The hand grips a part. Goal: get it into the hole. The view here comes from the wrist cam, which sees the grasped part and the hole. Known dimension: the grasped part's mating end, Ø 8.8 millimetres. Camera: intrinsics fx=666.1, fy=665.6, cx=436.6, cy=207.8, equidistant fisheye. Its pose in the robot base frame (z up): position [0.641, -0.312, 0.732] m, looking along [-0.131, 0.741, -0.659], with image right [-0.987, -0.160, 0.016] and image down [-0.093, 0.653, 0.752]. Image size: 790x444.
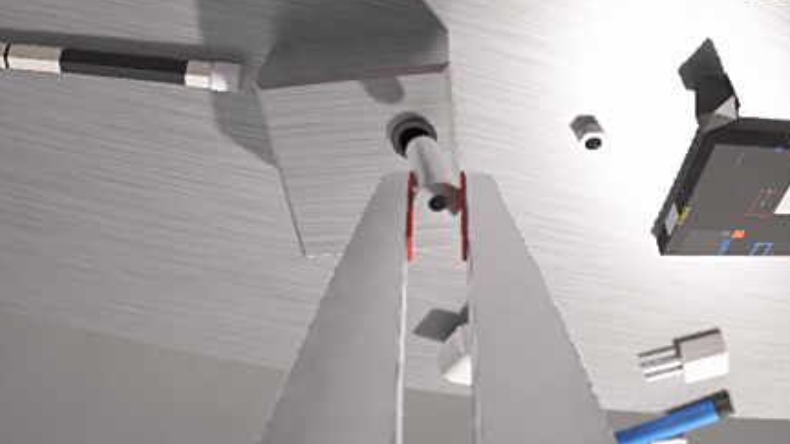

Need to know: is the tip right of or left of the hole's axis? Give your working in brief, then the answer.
Tip at (422,150), hole at (414,140)
Gap along the axis ≈ 8.2 mm
Pushed straight in, it lands at (423,134)
Its miss has a component of 8.6 px right
Scale that way ≈ 3.59 px/mm
Offset = 8.6 / 3.59 = 2.4 mm
Answer: right
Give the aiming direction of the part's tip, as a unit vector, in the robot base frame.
[0.11, 0.25, -0.96]
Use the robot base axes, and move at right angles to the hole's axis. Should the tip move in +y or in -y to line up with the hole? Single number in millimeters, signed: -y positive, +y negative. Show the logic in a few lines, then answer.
Move right ≈ -2.4 mm, along [-0.99, -0.11, 0.02]
Move away from the camera ≈ 2.2 mm, along [-0.10, 0.98, 0.17]
y: -2.4 × -0.11 + 2.2 × 0.98 = 2.4 mm
Answer: -2.4
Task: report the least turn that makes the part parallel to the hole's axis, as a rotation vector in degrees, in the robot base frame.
[-5, 9, 2]
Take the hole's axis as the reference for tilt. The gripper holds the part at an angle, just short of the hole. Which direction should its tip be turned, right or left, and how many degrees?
Right, 9 degrees
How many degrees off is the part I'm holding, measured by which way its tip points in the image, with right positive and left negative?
-9°
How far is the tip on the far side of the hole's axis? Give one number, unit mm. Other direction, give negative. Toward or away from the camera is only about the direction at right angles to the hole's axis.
-2.2
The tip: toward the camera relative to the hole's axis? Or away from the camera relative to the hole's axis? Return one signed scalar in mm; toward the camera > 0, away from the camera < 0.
2.2
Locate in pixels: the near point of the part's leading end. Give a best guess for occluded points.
(423,136)
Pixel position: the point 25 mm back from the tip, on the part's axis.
(438,203)
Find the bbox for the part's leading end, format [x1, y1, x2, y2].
[406, 136, 438, 164]
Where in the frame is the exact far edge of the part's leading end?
(422,164)
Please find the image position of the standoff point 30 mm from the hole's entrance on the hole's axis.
(410,207)
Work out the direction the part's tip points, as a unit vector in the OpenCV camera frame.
[-0.17, -0.57, 0.81]
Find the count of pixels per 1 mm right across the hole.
3.6
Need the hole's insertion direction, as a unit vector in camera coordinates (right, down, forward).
[0.00, -0.62, 0.78]
